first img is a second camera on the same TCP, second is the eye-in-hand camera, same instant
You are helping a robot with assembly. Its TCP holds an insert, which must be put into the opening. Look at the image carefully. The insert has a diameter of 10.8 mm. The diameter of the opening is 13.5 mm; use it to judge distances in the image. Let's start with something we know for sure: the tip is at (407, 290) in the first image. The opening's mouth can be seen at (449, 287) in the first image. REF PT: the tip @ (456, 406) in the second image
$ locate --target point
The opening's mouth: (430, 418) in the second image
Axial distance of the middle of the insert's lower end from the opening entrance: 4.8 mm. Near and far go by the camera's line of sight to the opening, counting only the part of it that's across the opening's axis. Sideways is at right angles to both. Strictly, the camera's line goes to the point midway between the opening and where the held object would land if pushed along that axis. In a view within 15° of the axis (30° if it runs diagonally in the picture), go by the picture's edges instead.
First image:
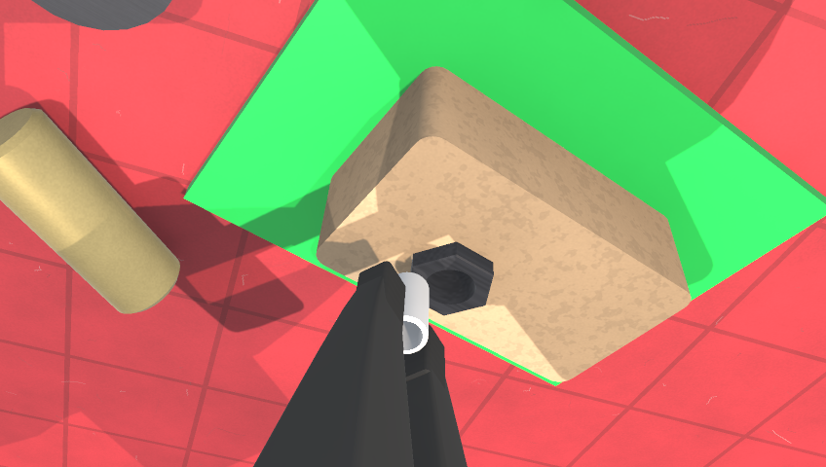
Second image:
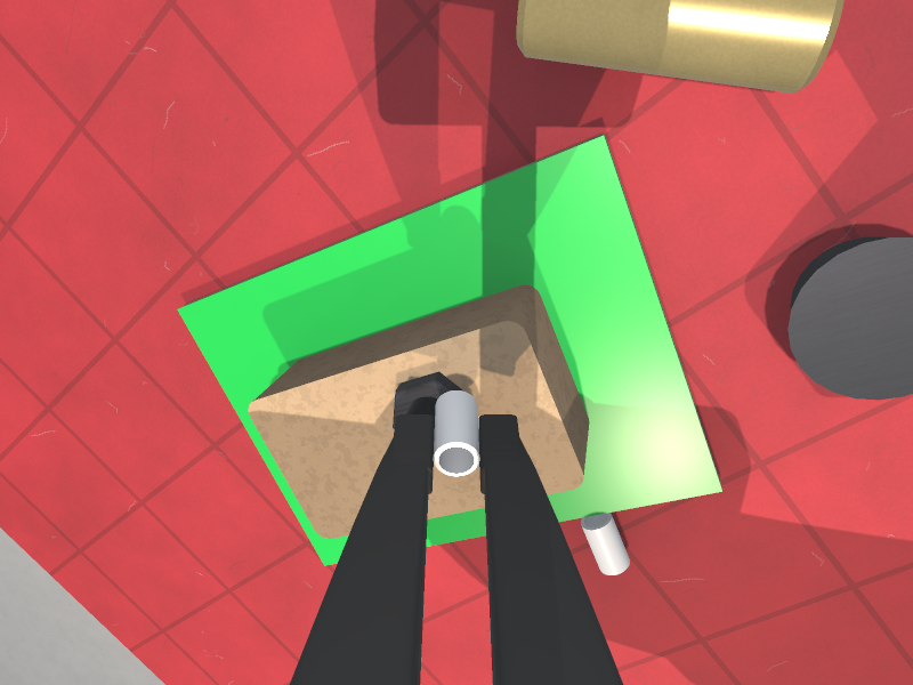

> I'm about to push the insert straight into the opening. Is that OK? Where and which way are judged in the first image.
Not yet. Tilt the insert's back end 16 degrees further from the camera, pivoting on its tip. Move the insert 10.8 mm to the right and 3.5 mm further from the camera. Then push it straight in.
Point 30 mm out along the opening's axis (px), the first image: (448, 383)
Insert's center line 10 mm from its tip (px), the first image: (406, 312)
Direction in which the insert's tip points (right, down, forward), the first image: [0.03, -0.46, 0.89]
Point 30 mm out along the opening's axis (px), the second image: (394, 483)
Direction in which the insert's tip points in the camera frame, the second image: [0.00, -0.54, 0.84]
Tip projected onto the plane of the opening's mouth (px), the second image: (460, 398)
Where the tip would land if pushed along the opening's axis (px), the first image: (408, 276)
